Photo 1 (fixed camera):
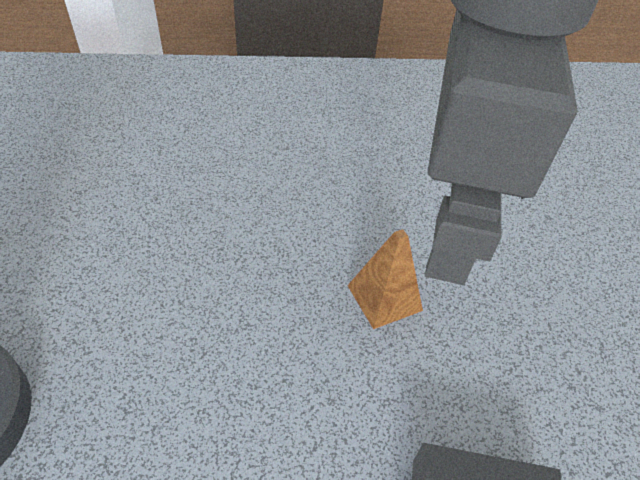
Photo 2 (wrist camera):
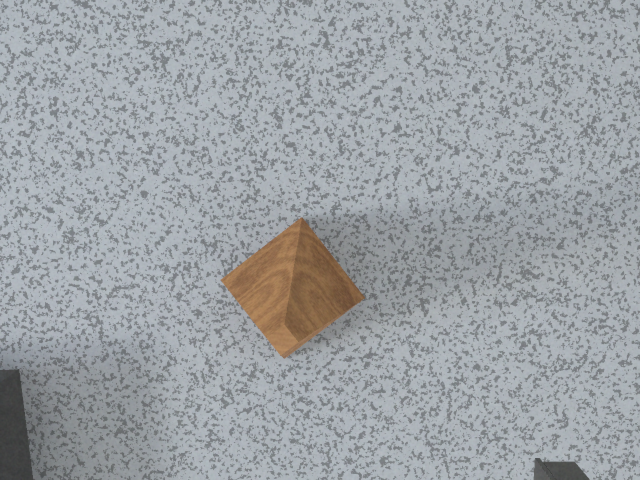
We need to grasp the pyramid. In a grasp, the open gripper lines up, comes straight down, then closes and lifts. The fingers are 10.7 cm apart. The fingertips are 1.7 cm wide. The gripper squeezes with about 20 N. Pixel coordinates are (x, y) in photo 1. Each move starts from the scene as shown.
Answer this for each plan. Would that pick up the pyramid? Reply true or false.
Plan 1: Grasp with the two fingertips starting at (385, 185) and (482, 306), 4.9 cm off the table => false
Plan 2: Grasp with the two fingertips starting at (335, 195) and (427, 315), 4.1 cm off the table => true
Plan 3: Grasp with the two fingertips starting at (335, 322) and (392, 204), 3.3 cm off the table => false
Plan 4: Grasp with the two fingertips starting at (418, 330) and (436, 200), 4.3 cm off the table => false
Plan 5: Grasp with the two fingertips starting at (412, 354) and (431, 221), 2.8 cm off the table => false
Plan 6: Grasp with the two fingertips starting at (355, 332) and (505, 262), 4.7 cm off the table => false
